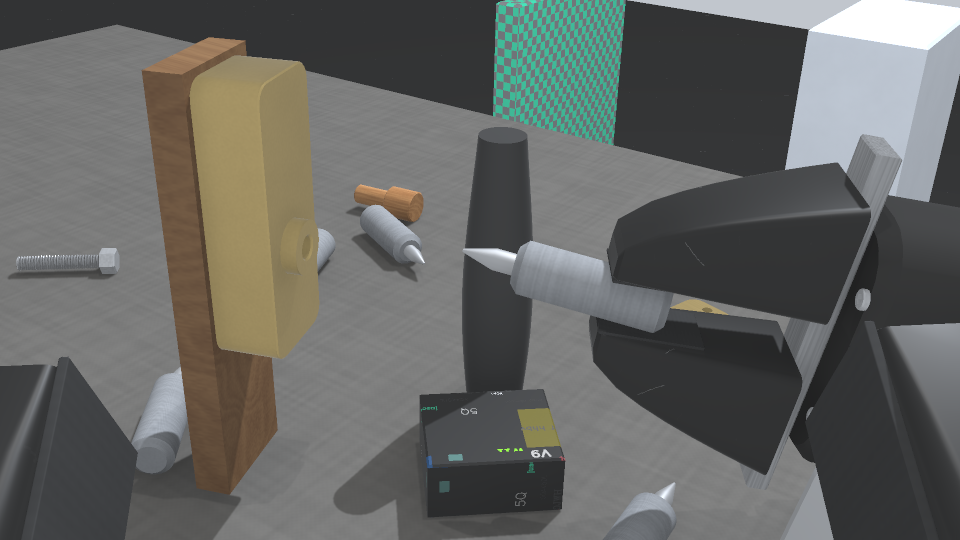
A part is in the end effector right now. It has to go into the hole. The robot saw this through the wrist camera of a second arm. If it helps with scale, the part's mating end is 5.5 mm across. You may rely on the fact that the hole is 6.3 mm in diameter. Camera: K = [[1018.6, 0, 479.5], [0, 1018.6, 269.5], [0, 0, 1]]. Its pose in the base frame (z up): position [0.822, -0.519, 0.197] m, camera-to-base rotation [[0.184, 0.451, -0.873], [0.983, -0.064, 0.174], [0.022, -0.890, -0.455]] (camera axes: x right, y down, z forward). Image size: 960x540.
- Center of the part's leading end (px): (462, 250)
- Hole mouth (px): (307, 247)
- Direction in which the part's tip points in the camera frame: [-0.95, -0.27, 0.14]
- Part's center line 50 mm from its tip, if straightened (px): (664, 277)
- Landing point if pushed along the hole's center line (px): (296, 227)
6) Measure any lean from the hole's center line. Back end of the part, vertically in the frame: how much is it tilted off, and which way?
8°, down
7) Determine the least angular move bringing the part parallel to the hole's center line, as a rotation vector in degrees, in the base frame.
[8, -4, 0]
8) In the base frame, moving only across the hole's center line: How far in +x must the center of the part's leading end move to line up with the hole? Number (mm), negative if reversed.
-5
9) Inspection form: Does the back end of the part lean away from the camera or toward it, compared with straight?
The back end leans 5° away from the camera.
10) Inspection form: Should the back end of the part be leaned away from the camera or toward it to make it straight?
The back end should be leaned 5° toward the camera.
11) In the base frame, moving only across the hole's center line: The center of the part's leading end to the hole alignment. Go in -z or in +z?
-z
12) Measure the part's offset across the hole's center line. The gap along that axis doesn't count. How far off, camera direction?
9 mm too close to the camera.
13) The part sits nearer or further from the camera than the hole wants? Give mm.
Nearer, 9 mm.
